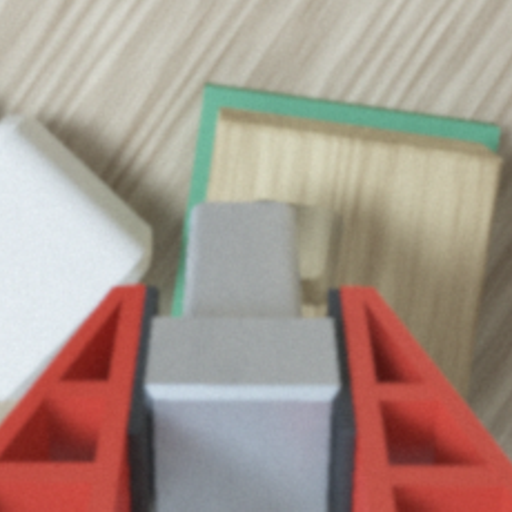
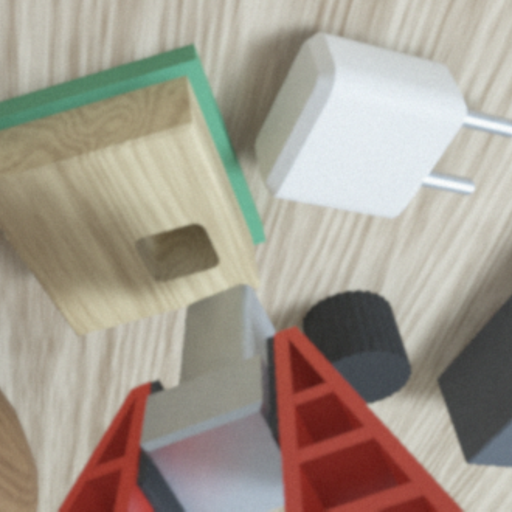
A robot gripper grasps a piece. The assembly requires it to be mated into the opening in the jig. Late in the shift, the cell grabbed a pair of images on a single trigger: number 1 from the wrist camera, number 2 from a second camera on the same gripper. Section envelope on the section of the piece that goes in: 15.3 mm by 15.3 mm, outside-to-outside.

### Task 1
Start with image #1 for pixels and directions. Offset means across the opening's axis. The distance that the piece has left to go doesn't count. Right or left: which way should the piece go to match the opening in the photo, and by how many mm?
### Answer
Right, 8.0 mm
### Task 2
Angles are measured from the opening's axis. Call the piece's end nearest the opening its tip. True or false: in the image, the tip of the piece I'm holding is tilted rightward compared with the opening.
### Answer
True
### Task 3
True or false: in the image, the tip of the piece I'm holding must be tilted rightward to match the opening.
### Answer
False
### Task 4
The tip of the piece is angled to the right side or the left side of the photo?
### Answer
It is angled to the right side.
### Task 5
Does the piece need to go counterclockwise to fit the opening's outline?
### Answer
No
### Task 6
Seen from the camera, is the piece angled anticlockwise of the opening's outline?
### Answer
Yes
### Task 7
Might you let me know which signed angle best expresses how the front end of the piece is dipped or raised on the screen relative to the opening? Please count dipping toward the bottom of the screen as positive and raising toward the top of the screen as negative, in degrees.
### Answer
-20°
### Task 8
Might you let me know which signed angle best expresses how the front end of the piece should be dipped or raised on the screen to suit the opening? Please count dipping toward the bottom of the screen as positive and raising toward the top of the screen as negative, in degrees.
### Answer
+20°
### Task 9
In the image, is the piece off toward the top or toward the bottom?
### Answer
Top
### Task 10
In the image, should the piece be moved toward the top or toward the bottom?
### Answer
Bottom
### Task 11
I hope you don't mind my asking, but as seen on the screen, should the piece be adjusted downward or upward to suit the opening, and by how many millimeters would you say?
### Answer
Downward, 6.3 mm
